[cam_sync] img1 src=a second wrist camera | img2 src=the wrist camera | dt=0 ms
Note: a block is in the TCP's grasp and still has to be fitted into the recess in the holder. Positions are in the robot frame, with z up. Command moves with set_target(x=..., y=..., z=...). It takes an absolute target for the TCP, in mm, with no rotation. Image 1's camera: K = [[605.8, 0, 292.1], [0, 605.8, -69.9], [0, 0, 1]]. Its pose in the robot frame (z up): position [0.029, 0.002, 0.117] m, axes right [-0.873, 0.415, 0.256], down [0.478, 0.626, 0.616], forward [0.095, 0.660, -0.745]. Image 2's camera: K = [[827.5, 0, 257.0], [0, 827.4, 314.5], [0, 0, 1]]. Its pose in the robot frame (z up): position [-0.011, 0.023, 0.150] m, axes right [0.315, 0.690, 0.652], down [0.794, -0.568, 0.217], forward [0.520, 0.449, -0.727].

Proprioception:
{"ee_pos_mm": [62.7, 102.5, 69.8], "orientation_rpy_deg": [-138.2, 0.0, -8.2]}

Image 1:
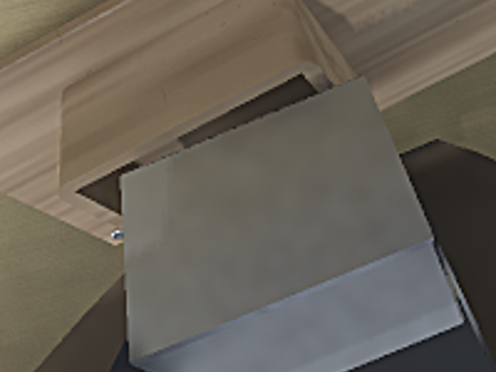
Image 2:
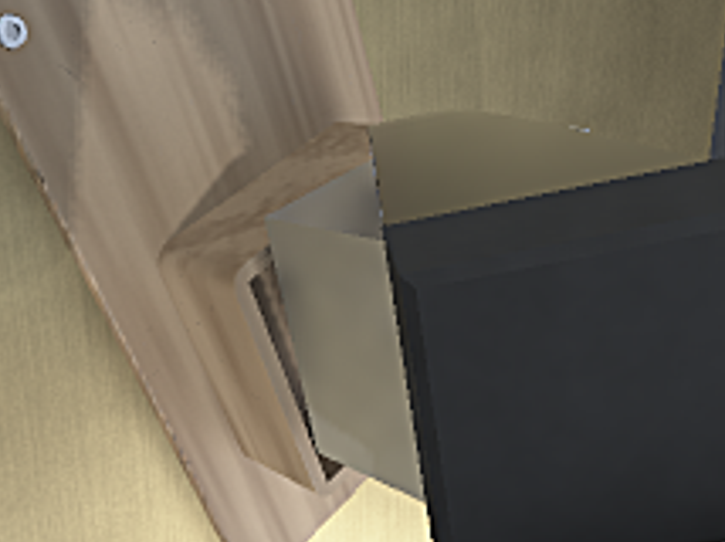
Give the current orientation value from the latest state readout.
[-138.2, 0.0, -8.2]
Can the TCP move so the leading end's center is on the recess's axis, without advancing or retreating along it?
set_target(x=68.7, y=101.2, z=69.8)
